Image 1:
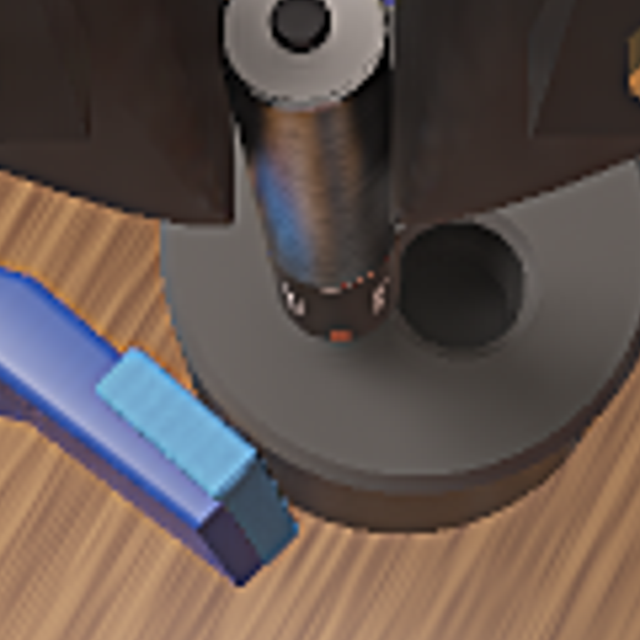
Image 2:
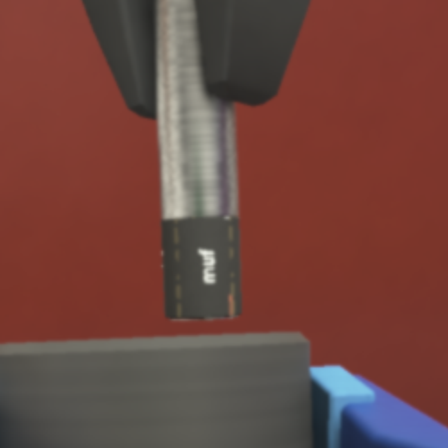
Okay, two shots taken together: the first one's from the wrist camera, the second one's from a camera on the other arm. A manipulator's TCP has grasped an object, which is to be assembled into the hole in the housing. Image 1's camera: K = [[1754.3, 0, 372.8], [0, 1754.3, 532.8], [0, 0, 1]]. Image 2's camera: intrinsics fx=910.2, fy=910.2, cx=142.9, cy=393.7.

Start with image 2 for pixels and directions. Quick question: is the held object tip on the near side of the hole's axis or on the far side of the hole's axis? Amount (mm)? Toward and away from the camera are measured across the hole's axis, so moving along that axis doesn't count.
near side, 6 mm
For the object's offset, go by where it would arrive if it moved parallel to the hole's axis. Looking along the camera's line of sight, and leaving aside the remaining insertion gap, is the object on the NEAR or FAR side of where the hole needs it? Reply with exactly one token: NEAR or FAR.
NEAR
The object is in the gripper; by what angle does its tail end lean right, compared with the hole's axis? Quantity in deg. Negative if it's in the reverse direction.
0
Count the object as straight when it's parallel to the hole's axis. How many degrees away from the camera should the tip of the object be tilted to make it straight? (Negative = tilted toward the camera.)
-5°
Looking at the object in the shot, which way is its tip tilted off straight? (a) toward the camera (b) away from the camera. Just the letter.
b
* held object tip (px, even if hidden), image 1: (339, 283)
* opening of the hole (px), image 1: (460, 281)
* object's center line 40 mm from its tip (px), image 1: (306, 59)
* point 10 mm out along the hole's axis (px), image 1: (470, 246)
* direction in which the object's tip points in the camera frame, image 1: [0.03, 0.21, 0.98]
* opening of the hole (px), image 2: (144, 338)
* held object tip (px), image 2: (203, 317)
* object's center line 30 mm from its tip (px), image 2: (195, 87)
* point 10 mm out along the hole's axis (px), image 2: (141, 268)
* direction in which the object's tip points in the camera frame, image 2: [0.04, 0.99, 0.15]
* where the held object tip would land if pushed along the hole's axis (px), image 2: (203, 335)
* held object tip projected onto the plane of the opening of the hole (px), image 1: (338, 291)
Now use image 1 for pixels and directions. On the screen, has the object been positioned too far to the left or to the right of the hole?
It has been positioned too far to the left.
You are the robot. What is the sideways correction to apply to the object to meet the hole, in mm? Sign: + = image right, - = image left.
+10 mm
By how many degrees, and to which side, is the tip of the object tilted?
4° to the right
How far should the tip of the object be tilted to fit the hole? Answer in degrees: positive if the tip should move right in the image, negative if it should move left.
-4°
